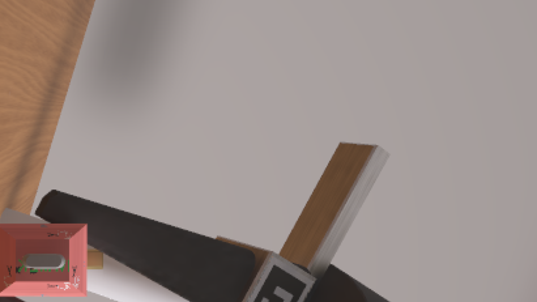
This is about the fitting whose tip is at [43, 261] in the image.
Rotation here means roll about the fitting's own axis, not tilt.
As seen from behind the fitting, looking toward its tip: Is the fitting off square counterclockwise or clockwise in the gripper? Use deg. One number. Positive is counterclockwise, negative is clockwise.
-28
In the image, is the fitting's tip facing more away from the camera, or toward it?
toward
